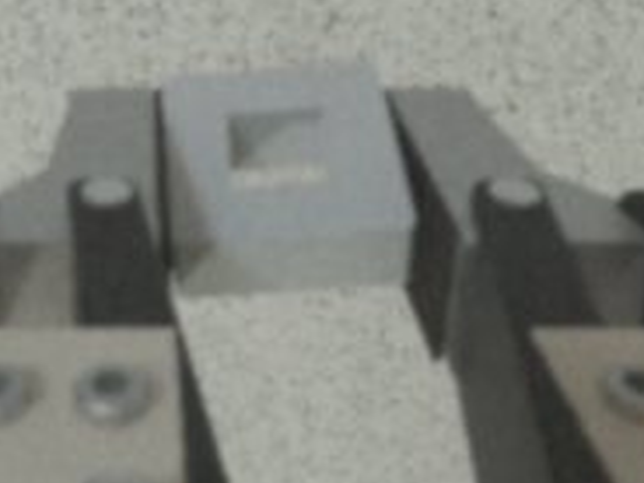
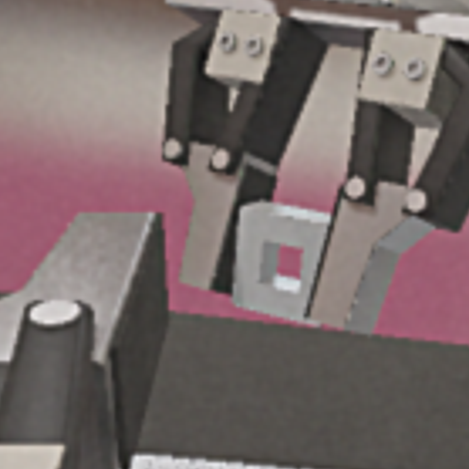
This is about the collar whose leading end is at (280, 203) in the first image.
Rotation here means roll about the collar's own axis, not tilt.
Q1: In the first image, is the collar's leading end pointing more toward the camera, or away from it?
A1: Away
